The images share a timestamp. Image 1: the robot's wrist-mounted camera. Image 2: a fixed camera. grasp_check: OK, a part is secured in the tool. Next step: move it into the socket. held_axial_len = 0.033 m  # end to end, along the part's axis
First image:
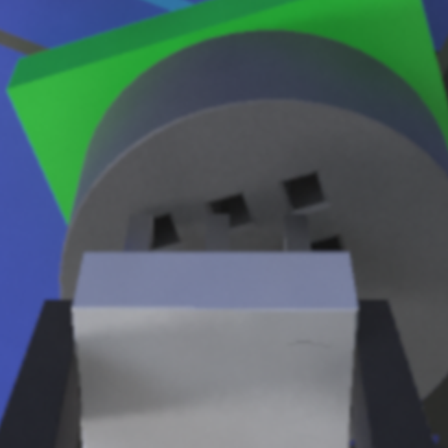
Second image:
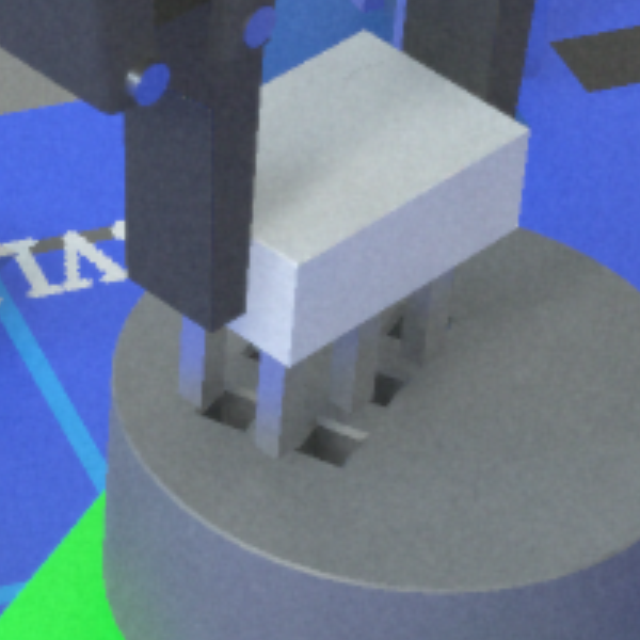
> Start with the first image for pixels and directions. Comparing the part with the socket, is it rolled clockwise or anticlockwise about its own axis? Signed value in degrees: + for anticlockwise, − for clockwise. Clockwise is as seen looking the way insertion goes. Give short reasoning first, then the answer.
Across its leading end, its midline runs from (131, 257) to (305, 257)
Matched to the socket, that would run from (136, 279) to (302, 234)
So it's rolled about 18° clockwise
So: -18

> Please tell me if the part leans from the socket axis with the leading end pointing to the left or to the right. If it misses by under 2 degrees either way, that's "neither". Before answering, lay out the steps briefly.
Leading end at (218, 257)
30 mm back along its center line: (216, 373)
If it were straight, that would be at (216, 374)
The difference has a component of 0.8 px to the left
At about 7.34 px/mm, that's 0.8 / 7.34 = 0.1 mm
Its rear end leans asin(0.1 / 30) = 0° that way
So: neither

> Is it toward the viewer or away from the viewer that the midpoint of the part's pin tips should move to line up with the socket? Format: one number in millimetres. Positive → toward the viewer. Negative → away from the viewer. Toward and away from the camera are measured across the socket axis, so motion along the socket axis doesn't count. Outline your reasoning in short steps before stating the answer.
The first image: leading end at (218, 257), socket at (242, 245)
The second image: leading end at (312, 374), socket at (327, 365)
Let g be the gap along the axis, d the offset away from the first image's camera, and s the offset to the right in the first image
s ≈ -3.9 mm
In the first image it looks 1.7 mm out along the axis: 0.53 g + 0.85 d + 0.02 s = 1.7
In the second image it looks -1.2 mm out along the axis: 0.77 g - 0.41 d + 0.49 s = -1.2
Solving: g = 1.5 mm, d = 1.1 mm
So: 1.1

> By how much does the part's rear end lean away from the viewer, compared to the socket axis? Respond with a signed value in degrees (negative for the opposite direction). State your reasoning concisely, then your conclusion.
If it were straight, the part would be seen about 32° from end-on
It's seen about 32° from end-on
Its rear end leans 32 - 32 = 0°
So: 0

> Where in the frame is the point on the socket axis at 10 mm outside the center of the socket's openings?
(243, 280)

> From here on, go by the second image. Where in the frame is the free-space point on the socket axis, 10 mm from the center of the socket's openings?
(333, 297)

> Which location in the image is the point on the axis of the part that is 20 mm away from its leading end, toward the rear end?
(324, 235)

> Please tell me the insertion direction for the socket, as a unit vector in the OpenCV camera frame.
[-0.10, 0.73, 0.68]

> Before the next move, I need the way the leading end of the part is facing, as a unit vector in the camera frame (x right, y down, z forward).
[-0.09, 0.73, 0.68]

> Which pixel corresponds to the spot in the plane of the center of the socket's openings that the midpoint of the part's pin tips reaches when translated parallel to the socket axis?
(311, 384)

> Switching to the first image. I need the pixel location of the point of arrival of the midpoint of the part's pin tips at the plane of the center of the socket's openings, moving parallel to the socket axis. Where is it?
(218, 252)
